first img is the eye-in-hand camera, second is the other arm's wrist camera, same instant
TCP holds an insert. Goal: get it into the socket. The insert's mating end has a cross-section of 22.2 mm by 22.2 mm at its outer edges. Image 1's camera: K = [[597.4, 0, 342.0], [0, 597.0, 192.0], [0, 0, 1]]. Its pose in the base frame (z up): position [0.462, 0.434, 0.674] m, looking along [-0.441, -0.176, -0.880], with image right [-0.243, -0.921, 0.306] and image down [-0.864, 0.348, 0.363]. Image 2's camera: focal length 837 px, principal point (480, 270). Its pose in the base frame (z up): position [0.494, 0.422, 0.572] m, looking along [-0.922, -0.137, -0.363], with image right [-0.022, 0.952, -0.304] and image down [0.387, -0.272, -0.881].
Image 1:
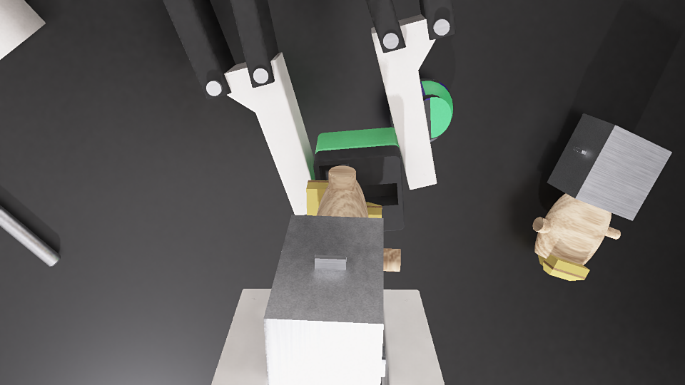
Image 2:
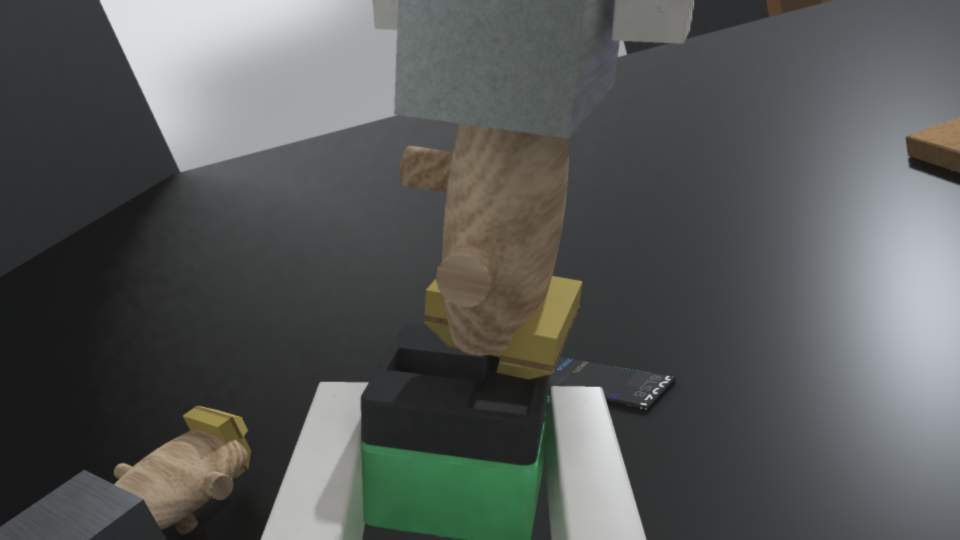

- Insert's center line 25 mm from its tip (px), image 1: (340, 251)
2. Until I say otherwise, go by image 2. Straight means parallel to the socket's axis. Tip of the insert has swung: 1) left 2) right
1
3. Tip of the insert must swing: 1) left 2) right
2
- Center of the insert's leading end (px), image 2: (495, 349)
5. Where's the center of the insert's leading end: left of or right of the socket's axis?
Right
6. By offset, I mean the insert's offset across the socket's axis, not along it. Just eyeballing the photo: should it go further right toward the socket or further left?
It should go further left.
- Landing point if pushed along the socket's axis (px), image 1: (345, 202)
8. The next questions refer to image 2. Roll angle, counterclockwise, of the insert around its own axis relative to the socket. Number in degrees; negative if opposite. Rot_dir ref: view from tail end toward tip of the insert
-6
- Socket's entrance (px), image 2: (463, 367)
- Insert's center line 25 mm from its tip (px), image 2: (509, 200)
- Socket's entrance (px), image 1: (360, 196)
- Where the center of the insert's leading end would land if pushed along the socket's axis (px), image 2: (494, 365)
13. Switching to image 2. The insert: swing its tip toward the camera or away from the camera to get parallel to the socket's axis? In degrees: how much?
0 degrees
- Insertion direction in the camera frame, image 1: [0.03, -0.47, 0.88]
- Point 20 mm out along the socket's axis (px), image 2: (468, 250)
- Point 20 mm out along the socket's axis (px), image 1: (360, 229)
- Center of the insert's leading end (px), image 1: (345, 207)
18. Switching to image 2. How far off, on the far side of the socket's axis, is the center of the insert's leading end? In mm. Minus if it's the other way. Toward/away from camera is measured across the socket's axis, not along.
1
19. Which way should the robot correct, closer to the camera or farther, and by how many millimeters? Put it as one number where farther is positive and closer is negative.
-1 mm
